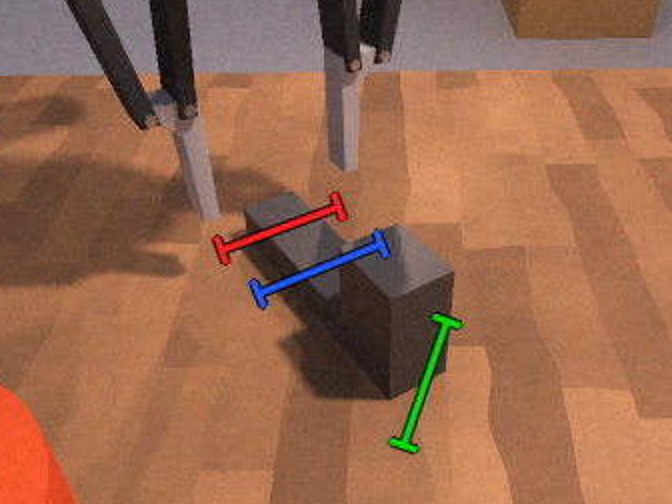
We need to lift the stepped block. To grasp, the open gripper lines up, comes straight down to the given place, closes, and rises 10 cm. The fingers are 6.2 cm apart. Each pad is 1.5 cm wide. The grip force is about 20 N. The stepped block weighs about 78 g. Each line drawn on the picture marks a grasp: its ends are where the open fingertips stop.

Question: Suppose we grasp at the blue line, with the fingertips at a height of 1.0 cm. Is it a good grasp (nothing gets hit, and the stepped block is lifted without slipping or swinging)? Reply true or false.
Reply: true
